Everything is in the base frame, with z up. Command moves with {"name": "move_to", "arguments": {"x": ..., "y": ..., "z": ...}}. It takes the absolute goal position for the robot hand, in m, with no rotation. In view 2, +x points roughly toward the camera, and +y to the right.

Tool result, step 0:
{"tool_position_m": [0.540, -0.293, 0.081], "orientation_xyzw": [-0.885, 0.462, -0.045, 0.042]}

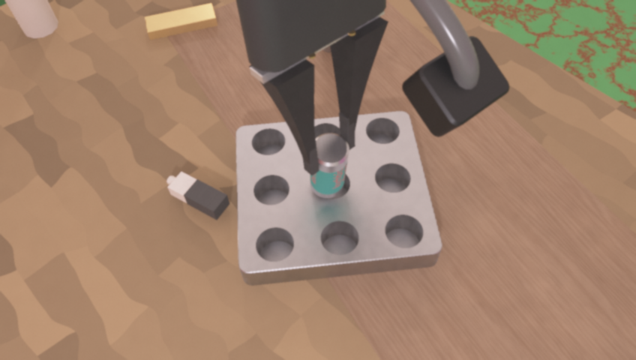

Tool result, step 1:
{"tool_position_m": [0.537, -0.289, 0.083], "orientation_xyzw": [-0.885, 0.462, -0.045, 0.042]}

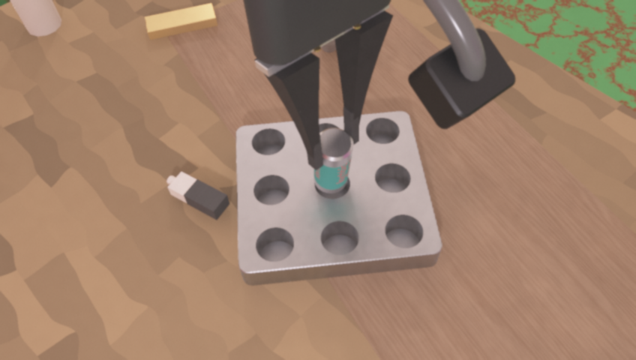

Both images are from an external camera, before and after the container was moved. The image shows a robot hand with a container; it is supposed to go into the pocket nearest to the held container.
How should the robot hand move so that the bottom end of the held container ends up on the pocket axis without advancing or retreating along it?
{"name": "move_to", "arguments": {"x": 0.539, "y": -0.288, "z": 0.083}}
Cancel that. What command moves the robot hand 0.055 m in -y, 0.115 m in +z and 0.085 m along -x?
{"name": "move_to", "arguments": {"x": 0.452, "y": -0.344, "z": 0.198}}
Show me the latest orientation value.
[-0.885, 0.462, -0.045, 0.042]
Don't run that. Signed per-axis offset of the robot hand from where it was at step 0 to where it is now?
[-0.003, 0.004, 0.002]
